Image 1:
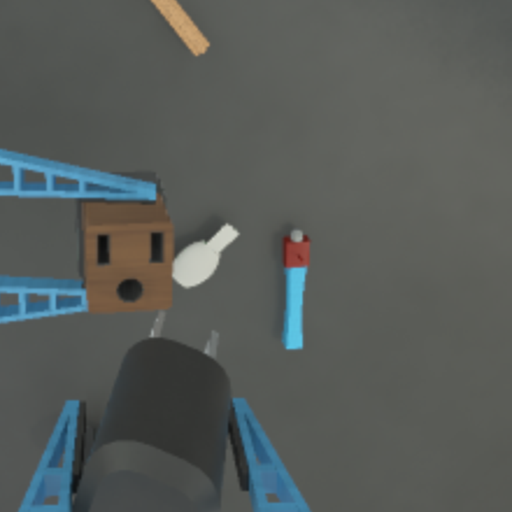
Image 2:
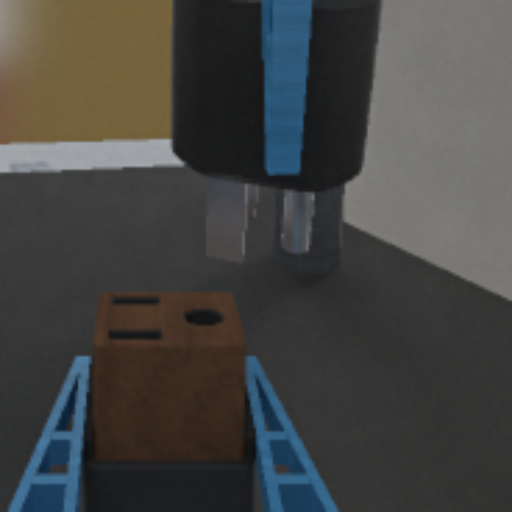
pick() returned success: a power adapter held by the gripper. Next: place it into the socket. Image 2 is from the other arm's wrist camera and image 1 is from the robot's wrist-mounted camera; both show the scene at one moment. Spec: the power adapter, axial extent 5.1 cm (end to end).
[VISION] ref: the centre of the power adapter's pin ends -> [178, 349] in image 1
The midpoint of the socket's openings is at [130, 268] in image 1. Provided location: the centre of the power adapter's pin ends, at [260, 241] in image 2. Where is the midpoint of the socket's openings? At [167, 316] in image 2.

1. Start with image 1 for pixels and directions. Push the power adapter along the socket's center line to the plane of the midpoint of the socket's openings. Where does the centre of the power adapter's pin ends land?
[171, 327]
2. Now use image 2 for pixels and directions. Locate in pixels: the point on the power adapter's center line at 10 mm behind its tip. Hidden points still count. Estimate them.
[263, 192]
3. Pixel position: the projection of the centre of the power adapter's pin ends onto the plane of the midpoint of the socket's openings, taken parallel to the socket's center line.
[260, 291]
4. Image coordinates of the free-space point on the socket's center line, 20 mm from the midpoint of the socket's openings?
[167, 195]
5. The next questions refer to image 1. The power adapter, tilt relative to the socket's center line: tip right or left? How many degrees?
right, 18°
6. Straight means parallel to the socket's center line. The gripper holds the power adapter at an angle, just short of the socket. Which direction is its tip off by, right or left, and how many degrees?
Right, 18 degrees
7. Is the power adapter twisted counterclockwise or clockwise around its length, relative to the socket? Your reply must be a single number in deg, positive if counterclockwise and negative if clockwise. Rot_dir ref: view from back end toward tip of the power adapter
-17
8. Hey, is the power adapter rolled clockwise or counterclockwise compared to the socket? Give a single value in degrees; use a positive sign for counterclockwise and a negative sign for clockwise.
-17
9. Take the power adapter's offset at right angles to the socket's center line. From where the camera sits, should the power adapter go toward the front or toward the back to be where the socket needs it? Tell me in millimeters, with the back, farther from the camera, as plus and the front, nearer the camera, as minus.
-18.5 mm
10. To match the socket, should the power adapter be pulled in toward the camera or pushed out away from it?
Pulled in
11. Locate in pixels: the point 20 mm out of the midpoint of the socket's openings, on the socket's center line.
[141, 315]
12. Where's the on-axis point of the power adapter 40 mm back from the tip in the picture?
[147, 485]
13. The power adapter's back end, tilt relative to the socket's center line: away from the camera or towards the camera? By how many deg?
towards, 5°
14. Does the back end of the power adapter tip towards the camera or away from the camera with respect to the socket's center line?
towards
